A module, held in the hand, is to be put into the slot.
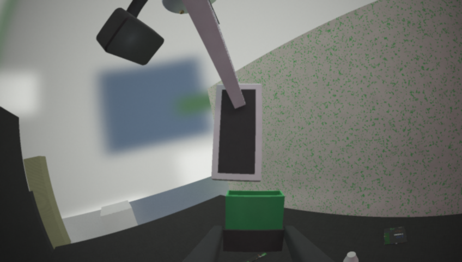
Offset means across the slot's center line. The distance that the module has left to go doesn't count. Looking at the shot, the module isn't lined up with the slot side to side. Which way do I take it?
Right
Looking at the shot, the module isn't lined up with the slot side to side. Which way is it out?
Left
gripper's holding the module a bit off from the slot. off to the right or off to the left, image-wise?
to the left
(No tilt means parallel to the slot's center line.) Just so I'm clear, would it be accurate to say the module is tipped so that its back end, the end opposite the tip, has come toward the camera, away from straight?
No
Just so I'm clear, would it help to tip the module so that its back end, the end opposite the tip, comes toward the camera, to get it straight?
Yes
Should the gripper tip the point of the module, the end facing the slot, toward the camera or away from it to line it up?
Away from it
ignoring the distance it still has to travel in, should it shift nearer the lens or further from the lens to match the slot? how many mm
nearer the lens, 7 mm
